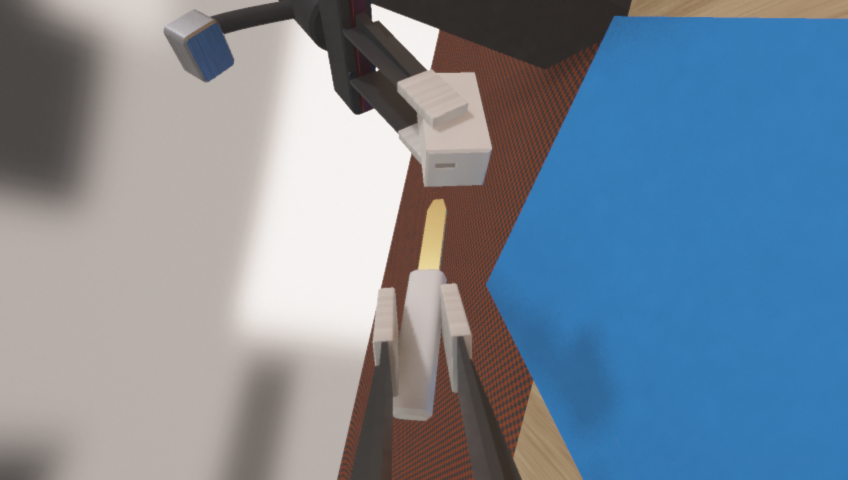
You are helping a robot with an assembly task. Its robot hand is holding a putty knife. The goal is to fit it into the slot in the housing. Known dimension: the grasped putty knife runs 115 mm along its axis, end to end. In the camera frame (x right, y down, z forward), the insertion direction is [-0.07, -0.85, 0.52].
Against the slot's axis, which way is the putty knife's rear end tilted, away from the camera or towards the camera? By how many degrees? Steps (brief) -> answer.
Leading end at (438, 200)
50 mm back along its center line: (428, 276)
If it were straight, that would be at (448, 280)
The difference has a component of 3.9 px towards the camera
At about 0.92 px/mm, that's 3.9 / 0.92 = 4.2 mm
Its rear end leans asin(4.2 / 50) = 5° that way, so its leading end points away from the camera
Answer: 5° towards
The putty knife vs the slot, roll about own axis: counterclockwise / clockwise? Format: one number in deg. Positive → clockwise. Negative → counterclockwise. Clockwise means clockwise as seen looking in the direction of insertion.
-18
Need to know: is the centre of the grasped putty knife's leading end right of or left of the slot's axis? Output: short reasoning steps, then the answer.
Leading end at (438, 200), slot at (445, 166)
Gap along the axis ≈ 24.7 mm
Pushed straight in, it lands at (434, 167)
Its miss has a component of 10.9 px left
Scale that way ≈ 1.69 px/mm
Offset = 10.9 / 1.69 = 6.4 mm
Answer: left
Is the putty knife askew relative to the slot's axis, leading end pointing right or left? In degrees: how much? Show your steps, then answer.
Leading end at (438, 200)
50 mm back along its center line: (428, 276)
If it were straight, that would be at (448, 280)
The difference has a component of 19.2 px left
At about 2.04 px/mm, that's 19.2 / 2.04 = 9.4 mm
Its rear end leans asin(9.4 / 50) = 11° that way, so its leading end points right
Answer: 11° right
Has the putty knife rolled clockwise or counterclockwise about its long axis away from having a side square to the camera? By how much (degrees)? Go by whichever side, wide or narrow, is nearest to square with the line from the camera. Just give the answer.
19° counterclockwise
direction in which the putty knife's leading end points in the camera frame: [0.13, -0.81, 0.57]
